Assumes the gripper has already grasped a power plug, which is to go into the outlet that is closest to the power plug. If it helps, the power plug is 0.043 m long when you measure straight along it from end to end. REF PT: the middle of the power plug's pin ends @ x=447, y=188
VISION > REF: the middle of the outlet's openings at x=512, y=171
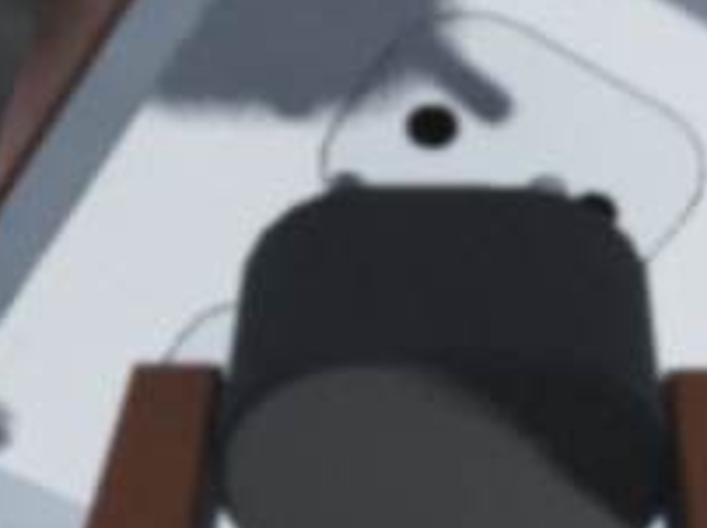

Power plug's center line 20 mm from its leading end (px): x=445, y=313
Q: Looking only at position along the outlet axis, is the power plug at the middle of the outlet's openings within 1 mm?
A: No
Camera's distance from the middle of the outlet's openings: 21.7 cm
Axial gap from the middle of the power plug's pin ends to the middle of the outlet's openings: 7 mm
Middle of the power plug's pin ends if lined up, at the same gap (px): x=514, y=211
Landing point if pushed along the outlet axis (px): x=448, y=148
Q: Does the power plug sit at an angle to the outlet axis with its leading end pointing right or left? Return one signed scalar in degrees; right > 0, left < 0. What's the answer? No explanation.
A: 0
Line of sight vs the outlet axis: 33°
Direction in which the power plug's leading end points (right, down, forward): [-0.02, -0.56, 0.83]
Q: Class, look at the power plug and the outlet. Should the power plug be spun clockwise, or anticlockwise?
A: clockwise
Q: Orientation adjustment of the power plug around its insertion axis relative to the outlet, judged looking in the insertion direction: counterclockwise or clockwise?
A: clockwise
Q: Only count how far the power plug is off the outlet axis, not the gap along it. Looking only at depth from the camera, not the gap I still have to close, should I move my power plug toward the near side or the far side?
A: Toward the far side.
